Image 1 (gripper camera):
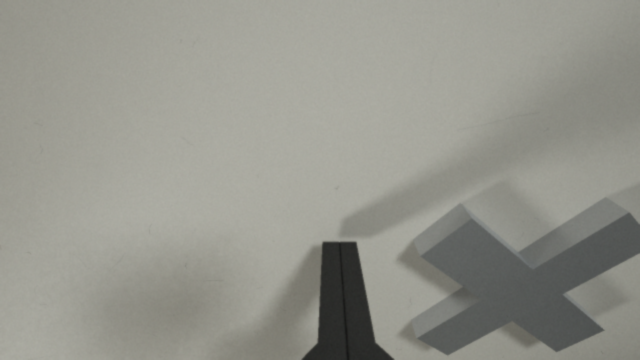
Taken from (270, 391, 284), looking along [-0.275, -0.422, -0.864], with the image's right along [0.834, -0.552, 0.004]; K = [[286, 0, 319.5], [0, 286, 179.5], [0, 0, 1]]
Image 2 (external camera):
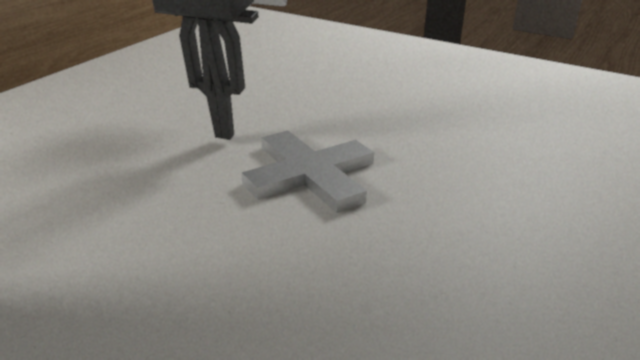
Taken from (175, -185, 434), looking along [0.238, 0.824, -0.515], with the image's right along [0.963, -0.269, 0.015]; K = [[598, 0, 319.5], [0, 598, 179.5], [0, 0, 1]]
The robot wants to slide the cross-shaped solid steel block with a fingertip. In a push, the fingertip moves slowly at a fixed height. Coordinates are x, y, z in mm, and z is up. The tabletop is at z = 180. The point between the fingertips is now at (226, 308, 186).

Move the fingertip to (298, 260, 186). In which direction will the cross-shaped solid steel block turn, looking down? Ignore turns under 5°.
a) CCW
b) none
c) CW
c

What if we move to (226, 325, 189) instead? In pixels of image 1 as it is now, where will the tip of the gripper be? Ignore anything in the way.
(318, 228)

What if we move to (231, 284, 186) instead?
(372, 275)

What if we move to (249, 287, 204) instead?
(415, 286)
